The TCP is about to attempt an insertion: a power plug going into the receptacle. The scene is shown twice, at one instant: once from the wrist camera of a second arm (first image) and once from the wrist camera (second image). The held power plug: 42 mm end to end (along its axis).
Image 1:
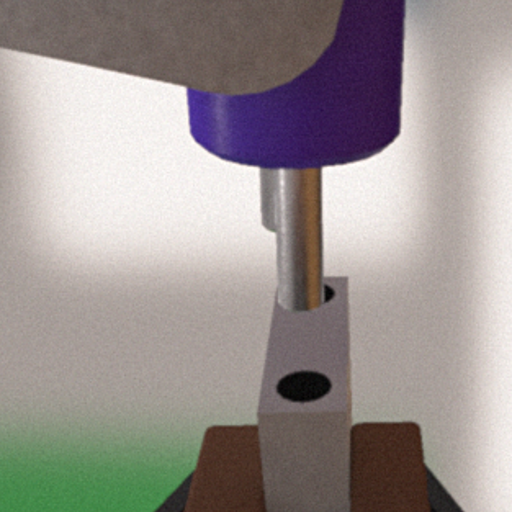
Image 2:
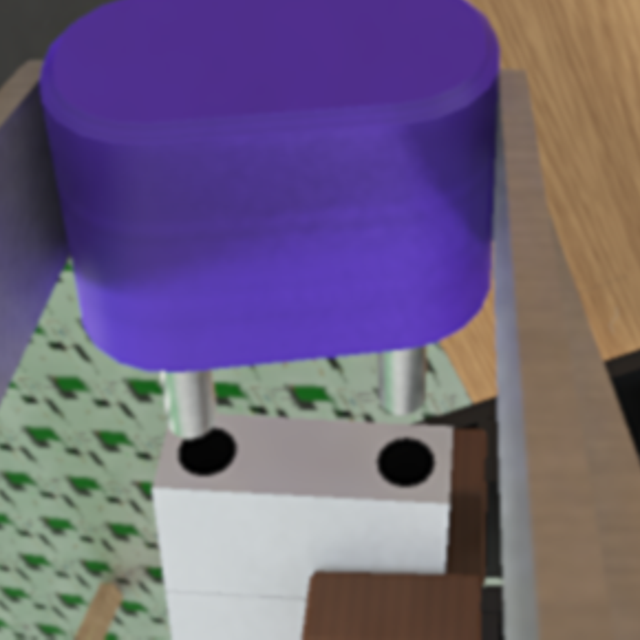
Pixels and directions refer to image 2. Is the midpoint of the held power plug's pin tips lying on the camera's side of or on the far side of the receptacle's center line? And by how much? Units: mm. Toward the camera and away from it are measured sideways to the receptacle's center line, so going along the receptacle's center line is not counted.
1 mm to the camera's side
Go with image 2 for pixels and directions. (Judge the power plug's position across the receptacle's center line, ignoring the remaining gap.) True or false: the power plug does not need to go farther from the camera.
False
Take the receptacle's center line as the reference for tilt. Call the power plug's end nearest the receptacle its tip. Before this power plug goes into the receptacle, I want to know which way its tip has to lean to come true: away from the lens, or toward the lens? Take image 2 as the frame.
Away from the lens
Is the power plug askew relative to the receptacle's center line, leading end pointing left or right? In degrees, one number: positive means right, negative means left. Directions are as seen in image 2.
1
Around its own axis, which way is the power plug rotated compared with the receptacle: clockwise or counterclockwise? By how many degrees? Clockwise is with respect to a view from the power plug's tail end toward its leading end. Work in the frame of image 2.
10° counterclockwise
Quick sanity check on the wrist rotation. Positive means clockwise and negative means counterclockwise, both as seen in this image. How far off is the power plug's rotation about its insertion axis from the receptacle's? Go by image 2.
-10°
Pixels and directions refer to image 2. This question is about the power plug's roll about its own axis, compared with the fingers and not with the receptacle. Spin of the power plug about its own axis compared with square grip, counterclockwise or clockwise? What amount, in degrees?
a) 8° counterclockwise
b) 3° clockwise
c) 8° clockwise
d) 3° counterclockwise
a
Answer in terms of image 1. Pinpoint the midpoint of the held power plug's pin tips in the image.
(289,262)
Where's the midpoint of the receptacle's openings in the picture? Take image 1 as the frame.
(308,336)
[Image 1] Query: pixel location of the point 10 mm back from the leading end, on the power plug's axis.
(287,171)
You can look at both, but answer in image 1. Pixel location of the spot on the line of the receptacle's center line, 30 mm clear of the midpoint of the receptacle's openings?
(292,60)
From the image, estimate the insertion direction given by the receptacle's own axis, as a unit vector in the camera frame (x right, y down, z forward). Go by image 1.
[0.01, 0.86, 0.51]
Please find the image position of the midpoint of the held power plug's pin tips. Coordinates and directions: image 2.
(298,410)
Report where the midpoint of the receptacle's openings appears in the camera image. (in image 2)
(306,456)
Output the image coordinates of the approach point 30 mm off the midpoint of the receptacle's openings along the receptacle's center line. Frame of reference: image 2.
(300,235)
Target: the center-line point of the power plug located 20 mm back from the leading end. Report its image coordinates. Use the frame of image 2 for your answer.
(287,251)
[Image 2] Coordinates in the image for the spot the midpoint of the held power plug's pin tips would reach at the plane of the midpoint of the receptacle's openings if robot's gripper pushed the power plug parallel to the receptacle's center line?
(300,469)
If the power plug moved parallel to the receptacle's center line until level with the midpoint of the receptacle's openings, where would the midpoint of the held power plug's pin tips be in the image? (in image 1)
(294,334)
